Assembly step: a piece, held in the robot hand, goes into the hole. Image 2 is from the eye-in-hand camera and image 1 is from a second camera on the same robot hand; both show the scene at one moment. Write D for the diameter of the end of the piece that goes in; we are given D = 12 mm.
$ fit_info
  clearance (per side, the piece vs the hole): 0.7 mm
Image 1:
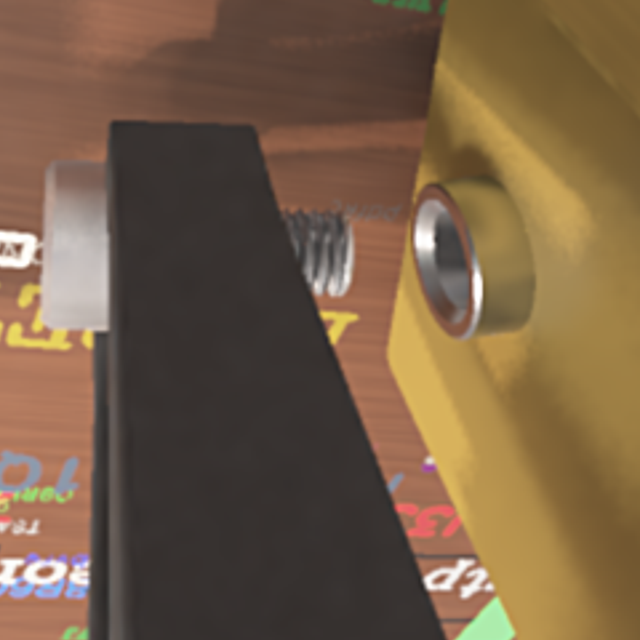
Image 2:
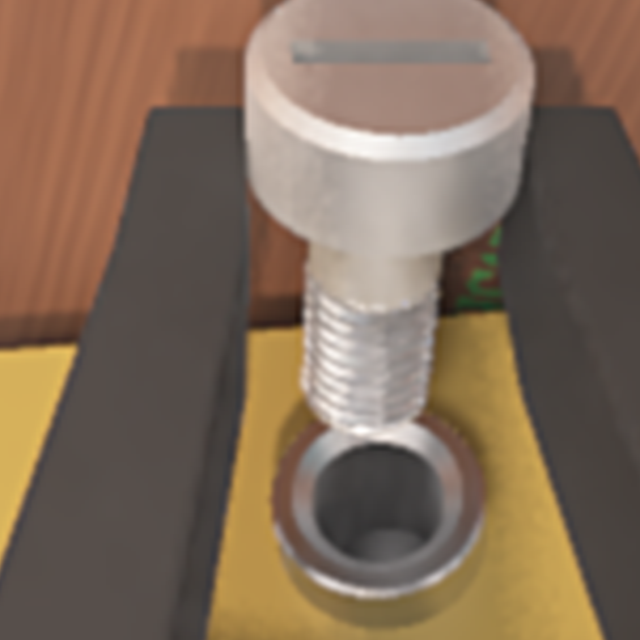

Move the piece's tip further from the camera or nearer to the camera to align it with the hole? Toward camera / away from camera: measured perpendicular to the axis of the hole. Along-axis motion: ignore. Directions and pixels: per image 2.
nearer
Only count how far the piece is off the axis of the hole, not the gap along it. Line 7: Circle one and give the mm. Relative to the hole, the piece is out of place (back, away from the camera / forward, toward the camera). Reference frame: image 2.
Back, away from the camera, 4 mm
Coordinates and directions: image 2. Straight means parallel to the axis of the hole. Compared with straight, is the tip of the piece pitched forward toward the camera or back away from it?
The tip is pitched forward toward the camera.
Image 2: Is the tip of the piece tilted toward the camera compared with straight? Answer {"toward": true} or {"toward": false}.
{"toward": true}
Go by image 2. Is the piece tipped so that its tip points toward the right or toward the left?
Its tip points toward the left.
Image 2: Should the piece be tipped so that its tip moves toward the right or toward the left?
Its tip should move toward the right.
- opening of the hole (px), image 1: (441, 261)
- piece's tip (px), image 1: (342, 253)
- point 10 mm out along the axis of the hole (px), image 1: (368, 272)
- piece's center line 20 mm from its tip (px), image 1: (196, 248)
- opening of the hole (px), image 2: (376, 492)
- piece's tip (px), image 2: (364, 387)
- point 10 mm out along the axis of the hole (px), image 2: (370, 439)
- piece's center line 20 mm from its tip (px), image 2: (376, 237)
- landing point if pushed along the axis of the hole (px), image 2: (373, 453)
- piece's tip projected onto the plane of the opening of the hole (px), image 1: (428, 240)
